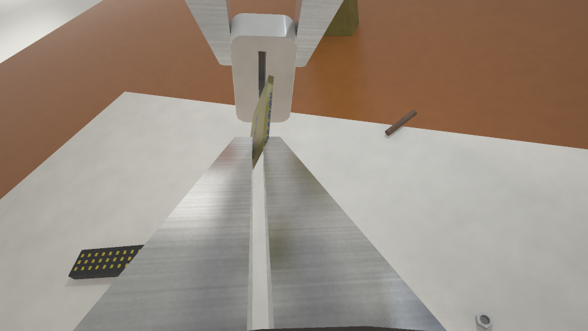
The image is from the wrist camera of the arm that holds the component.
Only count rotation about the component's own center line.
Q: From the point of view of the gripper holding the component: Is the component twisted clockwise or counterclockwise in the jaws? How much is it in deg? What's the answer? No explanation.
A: Clockwise, 16 degrees

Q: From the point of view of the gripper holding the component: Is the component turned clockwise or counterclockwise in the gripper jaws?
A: Clockwise
